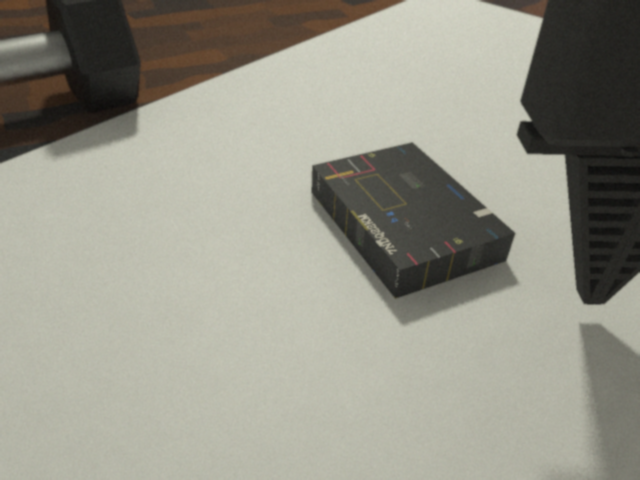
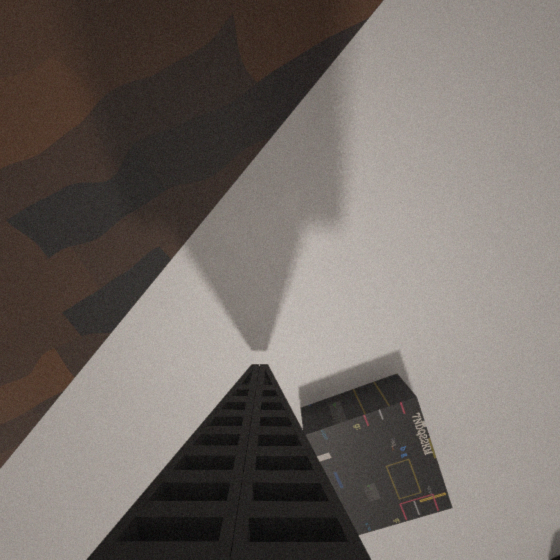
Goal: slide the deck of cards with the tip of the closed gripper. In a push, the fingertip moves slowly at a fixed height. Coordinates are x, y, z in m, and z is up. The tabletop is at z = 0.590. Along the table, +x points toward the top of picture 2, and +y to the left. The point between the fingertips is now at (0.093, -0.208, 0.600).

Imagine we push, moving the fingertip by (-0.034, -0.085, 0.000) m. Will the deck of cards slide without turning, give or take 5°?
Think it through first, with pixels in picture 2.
The push goes from (259, 371) to (418, 425).
In picture 2, it goes mostly right.
The center of mass is at (375, 457).
The push's line passes above the center of mass.
Pushing right, above the center of mass, turns it clockwise.
Answer: No

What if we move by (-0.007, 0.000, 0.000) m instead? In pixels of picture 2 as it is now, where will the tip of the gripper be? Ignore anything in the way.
(260, 383)

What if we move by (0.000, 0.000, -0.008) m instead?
(261, 361)

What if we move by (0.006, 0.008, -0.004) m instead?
(245, 356)
